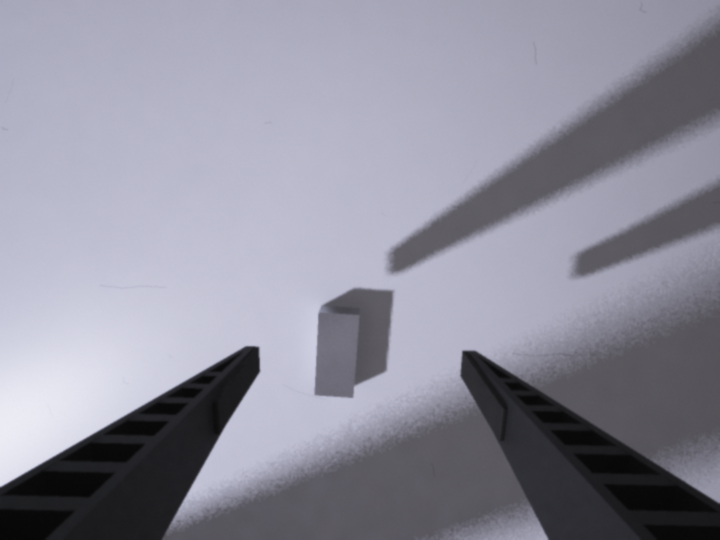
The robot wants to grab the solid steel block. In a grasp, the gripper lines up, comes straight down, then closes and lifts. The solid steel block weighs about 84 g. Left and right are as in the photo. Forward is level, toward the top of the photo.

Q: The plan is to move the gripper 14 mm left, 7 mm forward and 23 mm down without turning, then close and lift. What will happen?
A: The fingers miss it, and close on air.

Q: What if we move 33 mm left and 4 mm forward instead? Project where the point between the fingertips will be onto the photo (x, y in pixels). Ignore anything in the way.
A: [280, 350]

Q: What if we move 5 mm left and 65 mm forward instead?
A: [347, 201]
